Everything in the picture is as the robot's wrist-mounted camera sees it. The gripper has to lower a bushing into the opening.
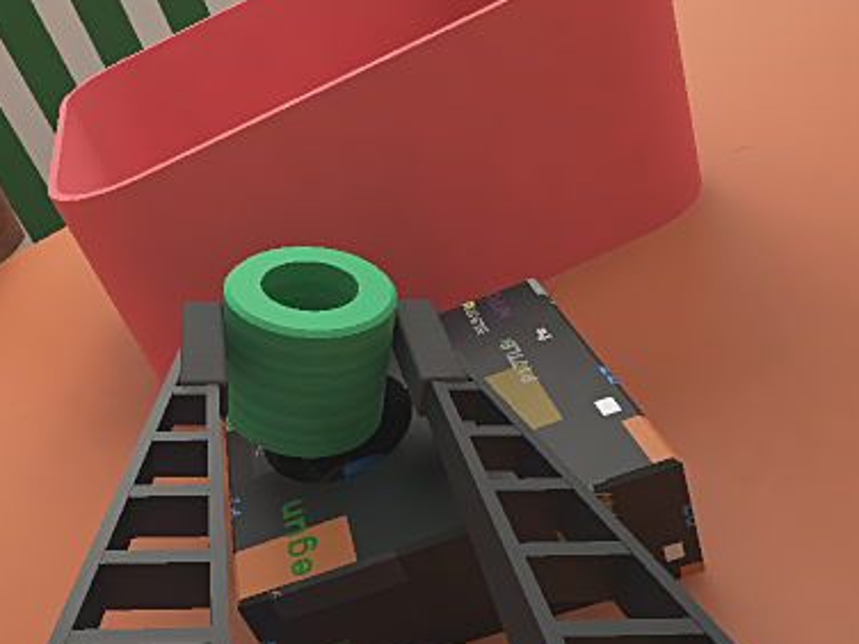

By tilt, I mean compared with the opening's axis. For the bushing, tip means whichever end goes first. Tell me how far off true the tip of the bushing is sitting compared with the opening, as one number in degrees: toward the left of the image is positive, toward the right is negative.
23°
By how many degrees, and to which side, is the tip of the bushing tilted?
23° to the left
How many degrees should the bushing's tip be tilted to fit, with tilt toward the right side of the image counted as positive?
23°
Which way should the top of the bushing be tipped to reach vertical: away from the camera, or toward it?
away
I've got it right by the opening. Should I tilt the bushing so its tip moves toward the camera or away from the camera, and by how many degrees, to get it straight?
Tip toward the camera, 5°
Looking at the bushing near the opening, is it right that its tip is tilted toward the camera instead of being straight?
No
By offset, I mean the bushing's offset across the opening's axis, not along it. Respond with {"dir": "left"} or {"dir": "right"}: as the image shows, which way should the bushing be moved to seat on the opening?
{"dir": "right"}
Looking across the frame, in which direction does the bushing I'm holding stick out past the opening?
To the left.
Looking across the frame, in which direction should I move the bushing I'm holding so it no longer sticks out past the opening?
To the right.
